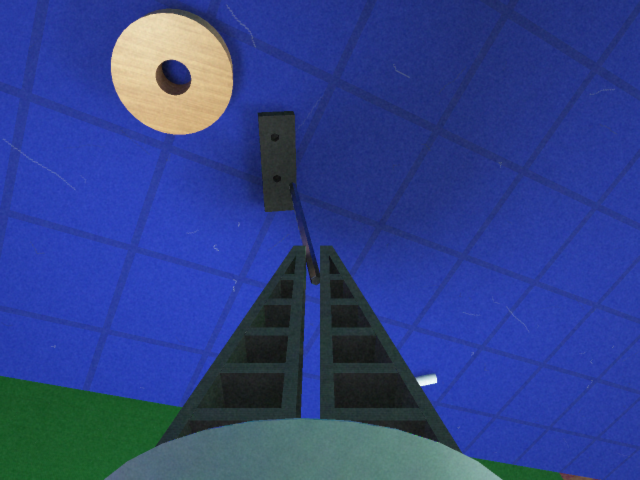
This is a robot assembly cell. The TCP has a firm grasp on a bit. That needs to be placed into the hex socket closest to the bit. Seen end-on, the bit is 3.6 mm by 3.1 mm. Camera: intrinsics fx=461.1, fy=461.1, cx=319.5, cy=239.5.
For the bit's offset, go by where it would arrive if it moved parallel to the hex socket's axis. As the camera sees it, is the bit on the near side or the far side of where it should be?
the near side
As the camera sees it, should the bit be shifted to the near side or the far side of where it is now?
the far side
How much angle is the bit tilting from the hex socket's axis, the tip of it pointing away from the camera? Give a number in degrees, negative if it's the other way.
4
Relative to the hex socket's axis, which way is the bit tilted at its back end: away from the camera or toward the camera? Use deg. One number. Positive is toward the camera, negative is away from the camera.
4
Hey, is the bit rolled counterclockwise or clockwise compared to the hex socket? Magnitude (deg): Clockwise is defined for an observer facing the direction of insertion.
Can't tell exactly from this view: somewhere between 19 degrees clockwise and 15 degrees counterclockwise. A closer look or another angle would help.
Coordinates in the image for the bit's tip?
(292, 185)
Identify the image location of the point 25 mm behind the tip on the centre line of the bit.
(297, 207)
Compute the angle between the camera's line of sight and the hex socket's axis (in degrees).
24
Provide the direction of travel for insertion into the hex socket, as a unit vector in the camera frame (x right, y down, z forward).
[-0.16, -0.51, 0.84]
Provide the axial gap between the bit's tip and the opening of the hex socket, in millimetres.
13.7
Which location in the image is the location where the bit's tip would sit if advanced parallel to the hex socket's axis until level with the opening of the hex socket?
(289, 173)
